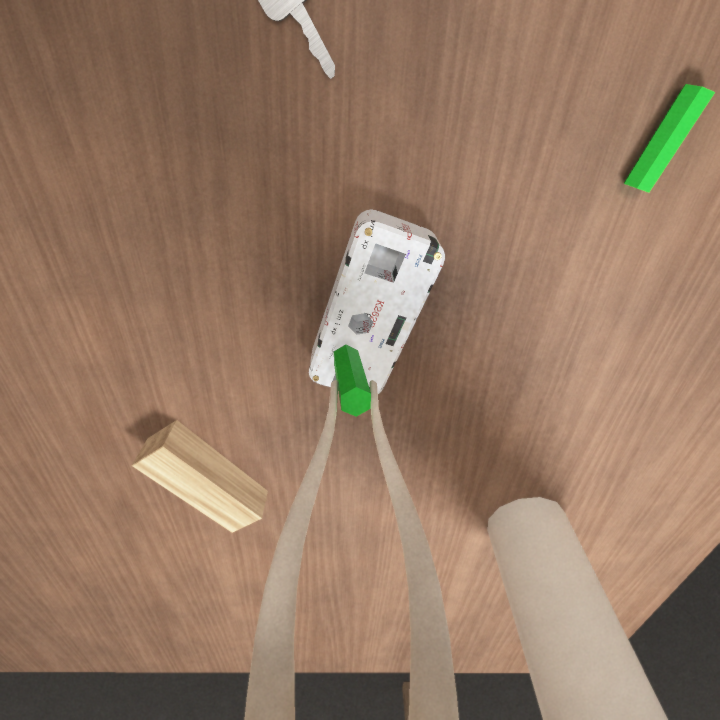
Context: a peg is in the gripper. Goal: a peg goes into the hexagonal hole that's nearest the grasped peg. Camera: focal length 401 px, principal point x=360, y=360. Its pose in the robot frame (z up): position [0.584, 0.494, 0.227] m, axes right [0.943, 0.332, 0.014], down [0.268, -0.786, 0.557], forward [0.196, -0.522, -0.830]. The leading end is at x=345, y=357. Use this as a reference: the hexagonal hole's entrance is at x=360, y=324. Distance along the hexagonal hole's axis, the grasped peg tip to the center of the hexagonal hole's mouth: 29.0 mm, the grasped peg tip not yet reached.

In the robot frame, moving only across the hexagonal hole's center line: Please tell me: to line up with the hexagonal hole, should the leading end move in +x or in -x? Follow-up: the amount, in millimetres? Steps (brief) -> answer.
Move right ≈ 8.1 mm, along [0.95, 0.32, 0.00]
Move away from the camera ≈ -3.4 mm, along [0.32, -0.95, 0.00]
x: 8.1 × 0.95 + -3.4 × 0.32 = 6.6 mm
Answer: +x, 6.6 mm
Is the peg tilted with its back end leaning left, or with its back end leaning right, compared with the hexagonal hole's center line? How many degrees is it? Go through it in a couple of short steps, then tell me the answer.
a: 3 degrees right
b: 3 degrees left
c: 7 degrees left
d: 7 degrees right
Leading end at x=345, y=357
30 mm back along its center line: x=352, y=385
If it were straight, that would be at x=344, y=393
The difference has a component of 7.6 px right
At about 2.22 px/mm, that's 7.6 / 2.22 = 3.4 mm
Its back end leans asin(3.4 / 30) = 7° that way, so its leading end points left
Answer: d
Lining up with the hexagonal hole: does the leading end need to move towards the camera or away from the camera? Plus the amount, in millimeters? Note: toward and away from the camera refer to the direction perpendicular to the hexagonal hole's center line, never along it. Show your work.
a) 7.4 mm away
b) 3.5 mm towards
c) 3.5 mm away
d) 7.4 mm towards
Leading end at x=345, y=357, hexagonal hole at x=360, y=324
Gap along the axis ≈ 29.0 mm
Pushed straight in, it lands at x=346, y=329
Its miss has a component of 5.3 px away from the camera
Scale that way ≈ 1.53 px/mm
Offset = 5.3 / 1.53 = 3.5 mm
Answer: b
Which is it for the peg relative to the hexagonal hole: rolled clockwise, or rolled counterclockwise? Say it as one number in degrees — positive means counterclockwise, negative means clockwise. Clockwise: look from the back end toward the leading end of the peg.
+19
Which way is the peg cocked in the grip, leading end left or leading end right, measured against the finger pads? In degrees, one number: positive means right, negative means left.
-7
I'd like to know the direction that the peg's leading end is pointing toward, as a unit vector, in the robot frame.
[-0.06, -0.17, -0.98]
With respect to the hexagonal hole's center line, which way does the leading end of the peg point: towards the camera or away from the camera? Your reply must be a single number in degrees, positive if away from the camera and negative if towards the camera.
+8
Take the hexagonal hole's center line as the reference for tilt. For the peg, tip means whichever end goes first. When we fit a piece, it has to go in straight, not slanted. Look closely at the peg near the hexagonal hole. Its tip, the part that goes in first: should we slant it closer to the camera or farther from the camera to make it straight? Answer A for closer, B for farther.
A
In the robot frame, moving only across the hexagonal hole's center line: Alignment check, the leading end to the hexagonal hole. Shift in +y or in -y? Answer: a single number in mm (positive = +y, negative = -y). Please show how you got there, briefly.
Move right ≈ 8.1 mm, along [0.95, 0.32, 0.00]
Move away from the camera ≈ -3.4 mm, along [0.32, -0.95, 0.00]
y: 8.1 × 0.32 + -3.4 × -0.95 = 5.8 mm
Answer: +5.8
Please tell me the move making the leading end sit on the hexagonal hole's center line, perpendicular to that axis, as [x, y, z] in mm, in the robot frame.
[6.5, 5.9, 0.0]
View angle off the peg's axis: 26 degrees
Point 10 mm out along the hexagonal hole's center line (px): x=361, y=332
